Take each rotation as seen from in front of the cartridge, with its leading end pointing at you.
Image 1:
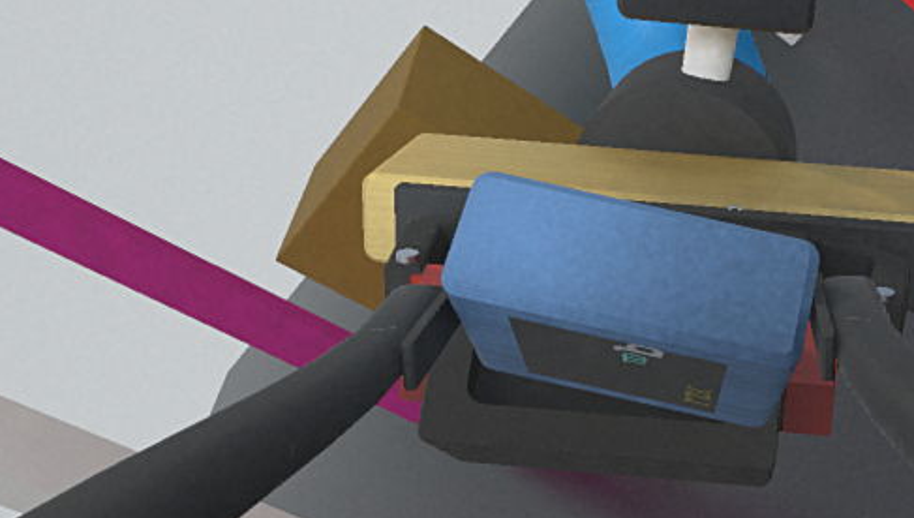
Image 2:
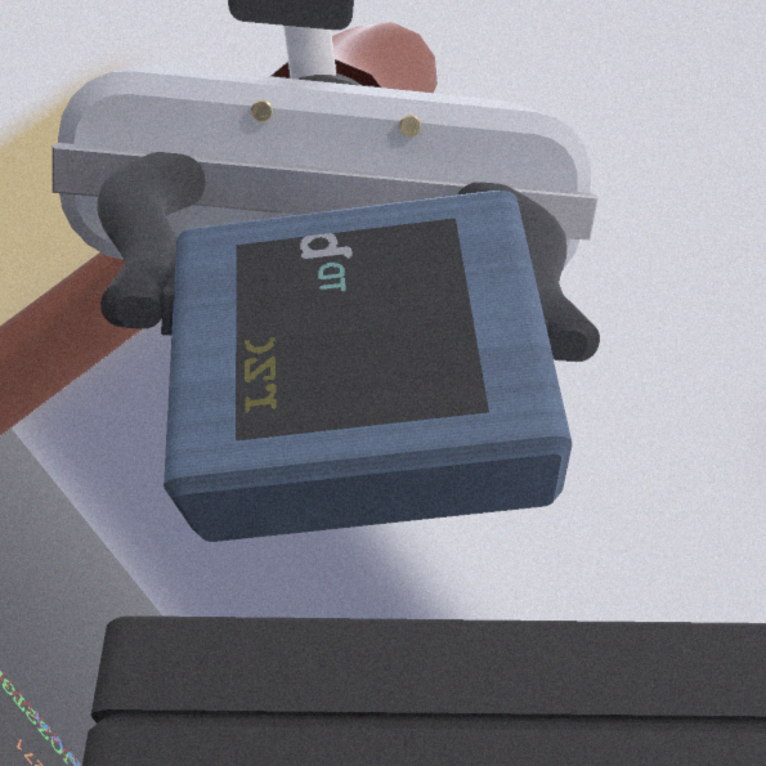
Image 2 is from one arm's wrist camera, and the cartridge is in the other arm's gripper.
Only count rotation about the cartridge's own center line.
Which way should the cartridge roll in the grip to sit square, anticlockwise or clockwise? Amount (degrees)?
Clockwise, 13 degrees

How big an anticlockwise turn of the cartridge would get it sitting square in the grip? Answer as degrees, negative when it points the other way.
-13
